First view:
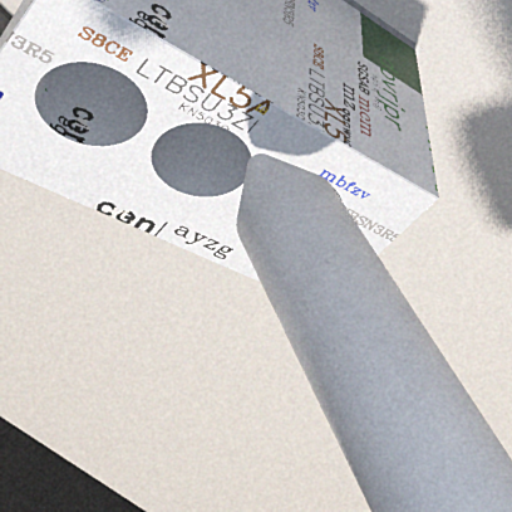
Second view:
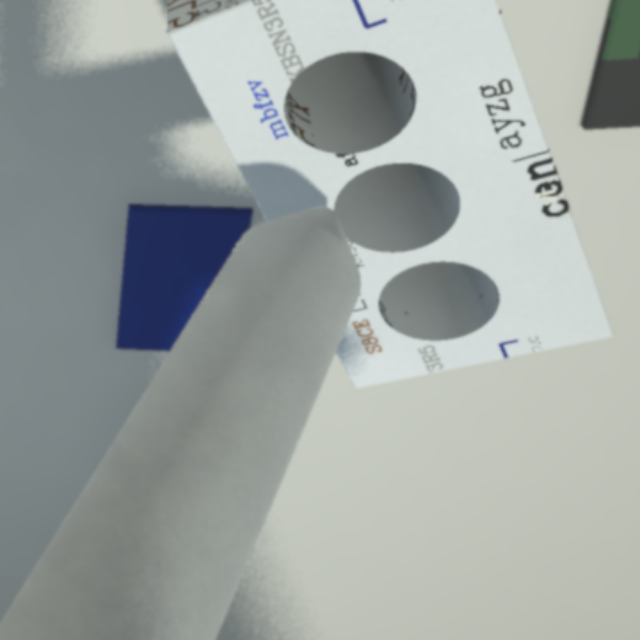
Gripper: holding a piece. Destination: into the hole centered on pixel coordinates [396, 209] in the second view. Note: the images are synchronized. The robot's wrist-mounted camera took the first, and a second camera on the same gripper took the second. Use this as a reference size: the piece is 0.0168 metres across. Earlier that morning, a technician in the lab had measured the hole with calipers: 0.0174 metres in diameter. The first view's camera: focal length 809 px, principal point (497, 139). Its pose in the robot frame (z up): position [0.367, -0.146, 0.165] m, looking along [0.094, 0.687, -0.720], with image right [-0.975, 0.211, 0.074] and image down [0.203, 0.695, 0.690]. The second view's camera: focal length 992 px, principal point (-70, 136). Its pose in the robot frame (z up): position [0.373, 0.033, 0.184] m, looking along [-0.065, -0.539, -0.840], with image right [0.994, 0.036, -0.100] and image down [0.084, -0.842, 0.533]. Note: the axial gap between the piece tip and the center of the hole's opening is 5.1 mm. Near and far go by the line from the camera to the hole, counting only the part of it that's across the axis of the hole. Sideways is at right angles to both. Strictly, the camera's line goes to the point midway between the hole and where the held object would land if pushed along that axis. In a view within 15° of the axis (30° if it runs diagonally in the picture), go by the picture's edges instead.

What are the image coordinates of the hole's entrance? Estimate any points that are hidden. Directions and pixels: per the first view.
(202, 161)
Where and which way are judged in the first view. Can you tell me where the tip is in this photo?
(259, 163)
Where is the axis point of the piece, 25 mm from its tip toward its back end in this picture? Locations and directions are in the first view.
(309, 251)
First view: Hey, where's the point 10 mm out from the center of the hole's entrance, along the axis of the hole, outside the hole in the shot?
(195, 198)
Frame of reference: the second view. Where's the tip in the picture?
(323, 218)
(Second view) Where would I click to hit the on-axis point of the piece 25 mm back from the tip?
(274, 313)
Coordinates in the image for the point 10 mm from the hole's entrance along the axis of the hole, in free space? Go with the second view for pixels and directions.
(407, 254)
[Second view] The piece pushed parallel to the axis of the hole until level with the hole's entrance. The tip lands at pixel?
(320, 196)
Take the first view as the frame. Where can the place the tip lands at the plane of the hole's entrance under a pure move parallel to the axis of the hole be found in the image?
(260, 145)
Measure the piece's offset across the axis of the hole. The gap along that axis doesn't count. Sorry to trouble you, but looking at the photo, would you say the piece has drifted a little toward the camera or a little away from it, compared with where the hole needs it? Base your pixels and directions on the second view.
toward
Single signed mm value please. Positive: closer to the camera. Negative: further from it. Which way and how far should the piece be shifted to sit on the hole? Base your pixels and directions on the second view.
-4.6
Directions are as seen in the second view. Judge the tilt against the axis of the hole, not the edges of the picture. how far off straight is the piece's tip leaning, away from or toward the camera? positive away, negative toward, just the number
+13°
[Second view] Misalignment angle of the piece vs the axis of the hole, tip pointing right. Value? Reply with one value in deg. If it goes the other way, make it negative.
17
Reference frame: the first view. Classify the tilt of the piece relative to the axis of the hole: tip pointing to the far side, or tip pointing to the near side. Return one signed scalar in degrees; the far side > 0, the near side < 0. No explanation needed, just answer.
7
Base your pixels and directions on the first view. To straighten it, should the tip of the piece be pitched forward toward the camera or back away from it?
The tip should be pitched forward toward the camera.
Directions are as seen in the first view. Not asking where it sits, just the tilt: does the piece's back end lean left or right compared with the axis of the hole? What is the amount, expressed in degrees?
20 deg right
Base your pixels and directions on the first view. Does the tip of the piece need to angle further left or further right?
Further right
